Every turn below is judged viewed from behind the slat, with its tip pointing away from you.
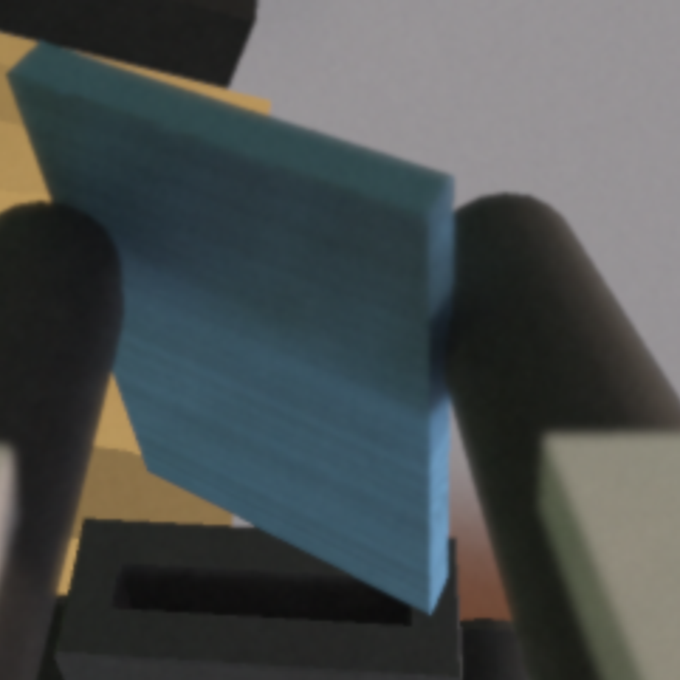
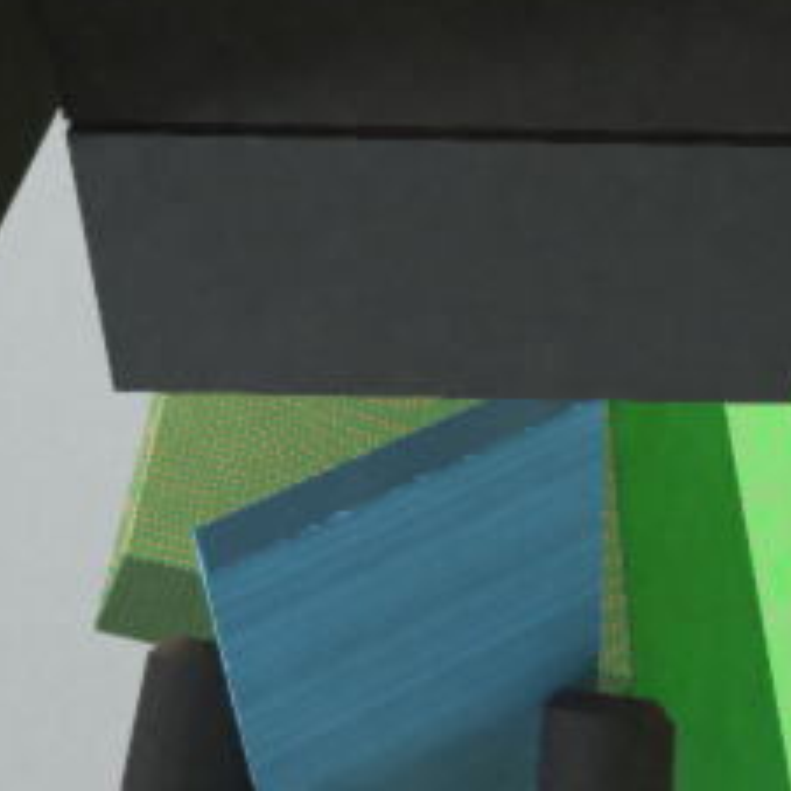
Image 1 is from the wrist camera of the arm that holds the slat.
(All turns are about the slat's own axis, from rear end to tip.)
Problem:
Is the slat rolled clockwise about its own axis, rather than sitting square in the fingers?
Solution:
Yes

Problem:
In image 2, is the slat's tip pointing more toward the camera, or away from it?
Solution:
Toward
